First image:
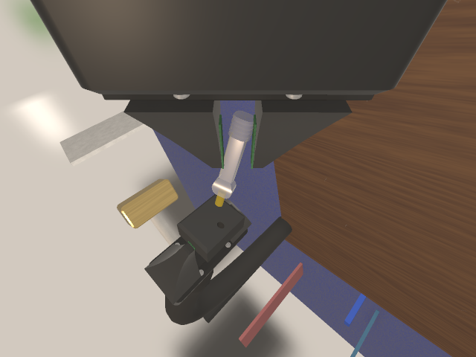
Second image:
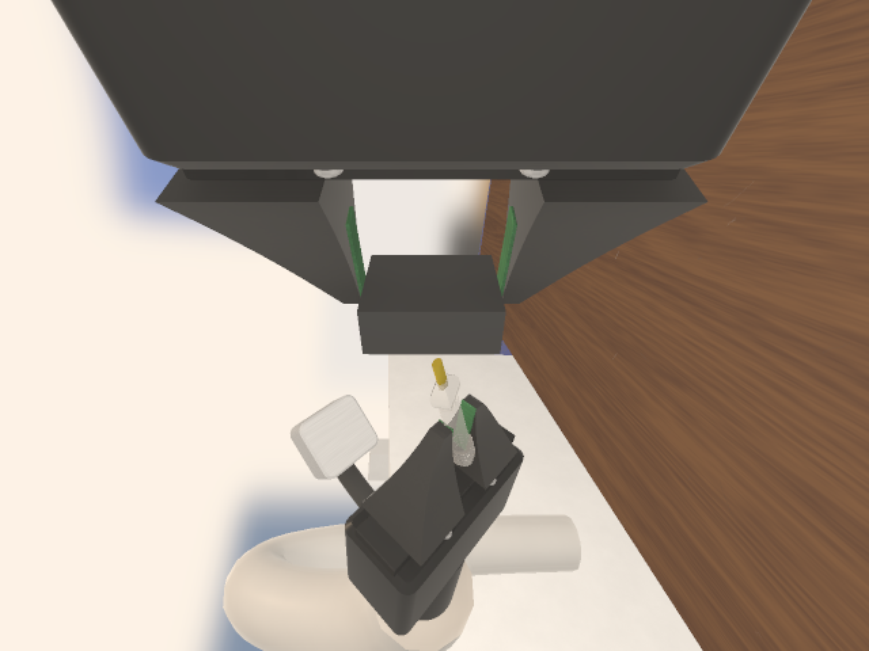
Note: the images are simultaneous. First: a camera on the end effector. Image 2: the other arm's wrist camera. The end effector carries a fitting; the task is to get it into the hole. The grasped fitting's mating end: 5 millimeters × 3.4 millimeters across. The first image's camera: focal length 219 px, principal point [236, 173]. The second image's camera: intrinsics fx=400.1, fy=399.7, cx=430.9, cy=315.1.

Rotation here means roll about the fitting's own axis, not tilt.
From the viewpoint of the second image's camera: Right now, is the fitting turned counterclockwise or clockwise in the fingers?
Counterclockwise
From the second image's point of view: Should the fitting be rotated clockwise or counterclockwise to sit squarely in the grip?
Clockwise
